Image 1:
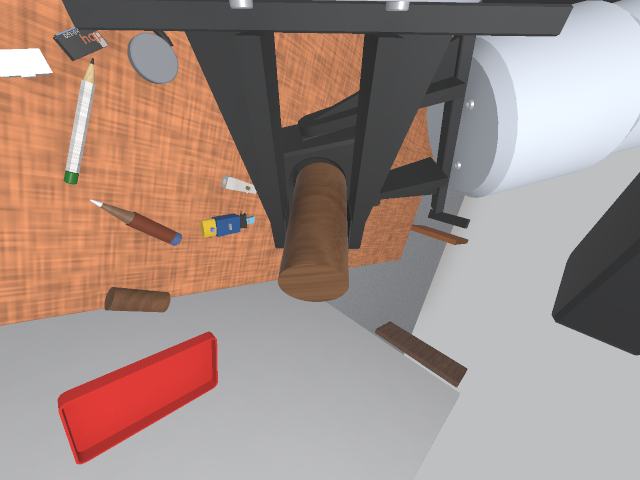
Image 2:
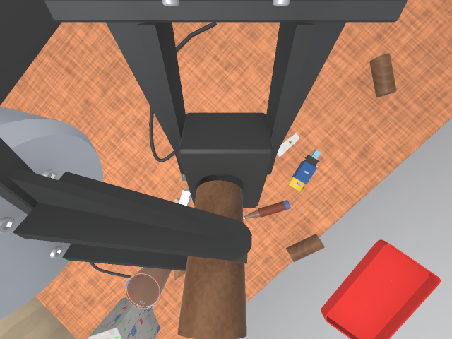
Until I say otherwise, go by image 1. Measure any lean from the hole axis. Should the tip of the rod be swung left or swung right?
It should be swung left.

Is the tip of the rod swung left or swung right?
It's swung right.

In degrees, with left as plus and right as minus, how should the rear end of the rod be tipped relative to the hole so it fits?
-3°

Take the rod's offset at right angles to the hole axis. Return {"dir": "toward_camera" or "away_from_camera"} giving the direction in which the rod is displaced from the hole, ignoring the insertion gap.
{"dir": "toward_camera"}

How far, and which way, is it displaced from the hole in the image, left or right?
1.9 mm right
